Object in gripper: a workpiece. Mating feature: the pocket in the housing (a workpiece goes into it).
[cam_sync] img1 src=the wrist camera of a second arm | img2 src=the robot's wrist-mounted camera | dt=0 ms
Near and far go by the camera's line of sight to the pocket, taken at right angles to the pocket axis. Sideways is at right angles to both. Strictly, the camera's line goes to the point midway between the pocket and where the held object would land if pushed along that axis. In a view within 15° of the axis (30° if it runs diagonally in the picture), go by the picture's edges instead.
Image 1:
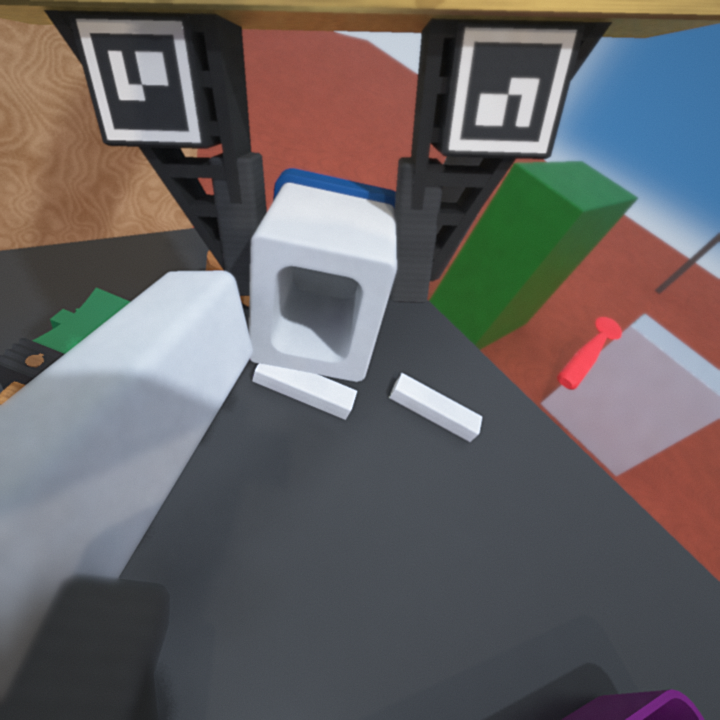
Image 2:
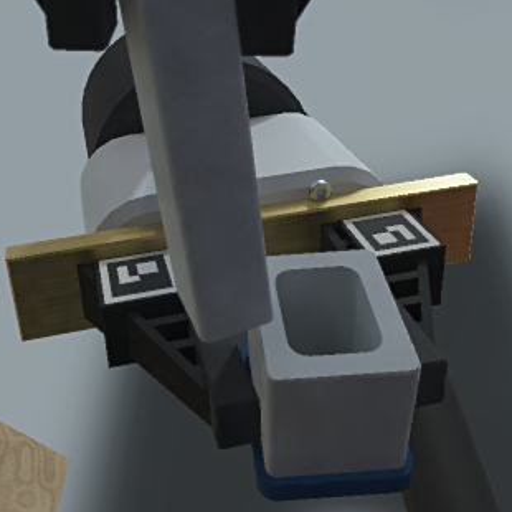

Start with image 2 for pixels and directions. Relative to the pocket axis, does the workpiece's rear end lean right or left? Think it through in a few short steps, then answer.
Leading end at [222, 300]
30 mm back along its center line: [193, 127]
If it were straight, that would be at [214, 134]
The difference has a component of 22.3 px left
At about 7.48 px/mm, that's 22.3 / 7.48 = 3.0 mm
Its rear end leans asin(3.0 / 30) = 6° that way, so its leading end points right
Answer: left

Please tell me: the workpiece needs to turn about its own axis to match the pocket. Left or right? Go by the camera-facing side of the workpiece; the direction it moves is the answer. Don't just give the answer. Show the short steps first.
Across its leading end, its midline runs from [187, 312] to [256, 288]
Matched to the pocket, that would run from [185, 305] to [259, 295]
So it's rolled about 16° right
Answer: left

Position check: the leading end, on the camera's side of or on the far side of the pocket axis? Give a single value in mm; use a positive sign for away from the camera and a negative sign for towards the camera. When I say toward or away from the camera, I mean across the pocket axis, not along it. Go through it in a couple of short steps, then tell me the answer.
Image 2: leading end at [222, 300], pocket at [325, 307]
Image 1: leading end at [210, 317], pocket at [314, 318]
Let g be the gap along the axis, d the offset away from image 2's camera, and s the offset to the right in image 2
s ≈ -16.0 mm
In image 2 it looks -0.7 mm out along the axis: 0.7 g + 0.71 d + 0.07 s = -0.7
In image 1 it looks 3.8 mm out along the axis: 0.6 g - 0.8 d + 0.07 s = 3.8
Solving: g = 3.9 mm, d = -3.2 mm
Answer: -3.2

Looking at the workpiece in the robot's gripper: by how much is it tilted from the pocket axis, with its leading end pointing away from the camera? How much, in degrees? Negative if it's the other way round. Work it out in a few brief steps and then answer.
If it were straight, the workpiece would be seen about 45° from end-on
It's seen about 50° from end-on
Its rear end leans 50 - 45 = 5° away from the camera, so its leading end points towards the camera
Answer: -5

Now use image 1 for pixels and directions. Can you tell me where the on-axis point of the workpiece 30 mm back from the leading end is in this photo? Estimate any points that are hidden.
[86, 461]

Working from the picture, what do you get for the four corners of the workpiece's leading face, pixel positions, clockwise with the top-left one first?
[161, 271], [232, 270], [254, 357], [191, 356]

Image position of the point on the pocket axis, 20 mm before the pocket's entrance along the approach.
[293, 406]

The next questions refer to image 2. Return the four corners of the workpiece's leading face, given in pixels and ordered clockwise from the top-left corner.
[172, 282], [238, 261], [277, 320], [203, 345]

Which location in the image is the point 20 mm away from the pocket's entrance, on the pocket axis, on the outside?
[331, 206]

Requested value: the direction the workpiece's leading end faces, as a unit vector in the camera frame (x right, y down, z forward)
[0.15, 0.89, 0.43]

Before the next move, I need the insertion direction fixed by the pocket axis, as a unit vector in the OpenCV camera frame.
[0.06, 0.86, 0.51]

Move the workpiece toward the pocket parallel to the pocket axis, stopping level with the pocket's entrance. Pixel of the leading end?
[223, 318]

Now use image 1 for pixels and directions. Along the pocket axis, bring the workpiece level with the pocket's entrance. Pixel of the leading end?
[218, 303]
